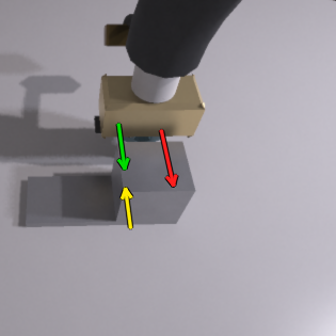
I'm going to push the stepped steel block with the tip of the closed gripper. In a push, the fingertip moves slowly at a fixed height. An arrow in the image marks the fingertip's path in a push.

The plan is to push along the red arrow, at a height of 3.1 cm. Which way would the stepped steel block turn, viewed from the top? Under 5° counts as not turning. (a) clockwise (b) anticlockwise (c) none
a
